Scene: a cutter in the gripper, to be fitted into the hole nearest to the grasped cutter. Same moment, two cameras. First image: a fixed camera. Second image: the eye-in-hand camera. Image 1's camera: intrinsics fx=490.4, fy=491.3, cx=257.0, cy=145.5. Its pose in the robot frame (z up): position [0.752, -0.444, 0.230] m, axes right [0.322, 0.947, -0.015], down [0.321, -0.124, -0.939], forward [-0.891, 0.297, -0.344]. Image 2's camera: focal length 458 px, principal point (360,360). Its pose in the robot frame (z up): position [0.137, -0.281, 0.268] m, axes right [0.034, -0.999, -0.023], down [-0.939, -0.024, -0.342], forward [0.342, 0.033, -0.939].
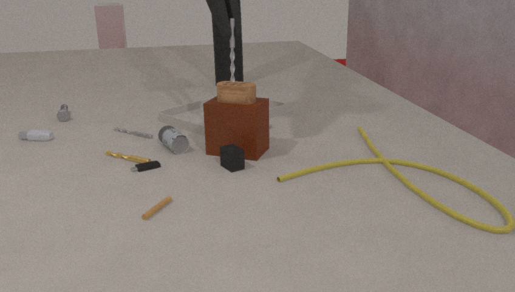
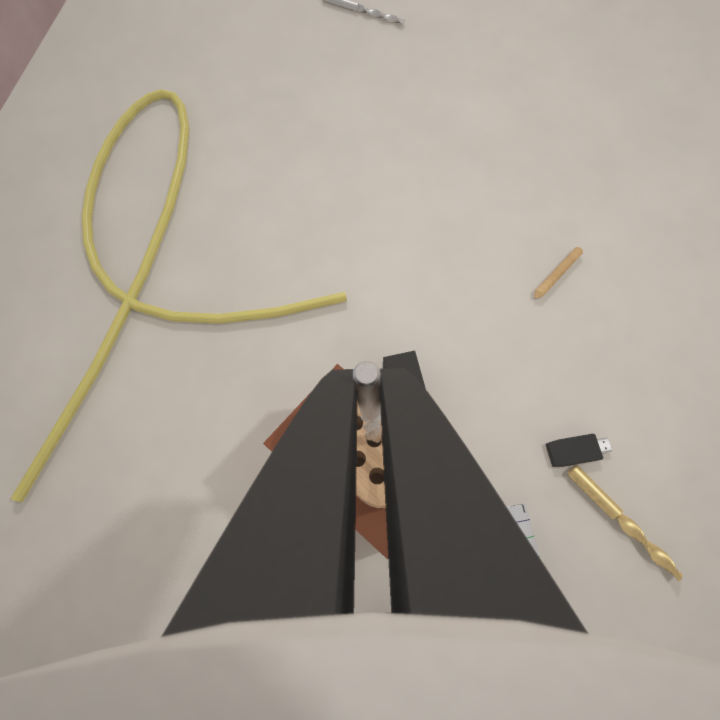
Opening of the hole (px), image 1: (232,84)
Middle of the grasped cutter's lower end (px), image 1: (232,81)
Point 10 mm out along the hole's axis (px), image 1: (232,76)
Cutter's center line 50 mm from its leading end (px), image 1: (232,41)
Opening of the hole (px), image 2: (374,439)
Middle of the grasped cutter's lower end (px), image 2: (373,436)
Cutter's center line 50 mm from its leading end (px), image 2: (369,403)
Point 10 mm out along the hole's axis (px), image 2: (374,434)
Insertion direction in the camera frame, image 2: [0.02, 0.34, 0.94]
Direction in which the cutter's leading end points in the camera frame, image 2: [0.05, 0.34, 0.94]
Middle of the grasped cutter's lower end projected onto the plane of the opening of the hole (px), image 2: (373,438)
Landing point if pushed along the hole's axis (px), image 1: (232,84)
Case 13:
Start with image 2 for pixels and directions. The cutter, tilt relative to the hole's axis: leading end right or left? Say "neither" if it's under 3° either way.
neither
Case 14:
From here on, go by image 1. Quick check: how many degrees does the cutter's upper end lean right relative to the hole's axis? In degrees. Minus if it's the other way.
1
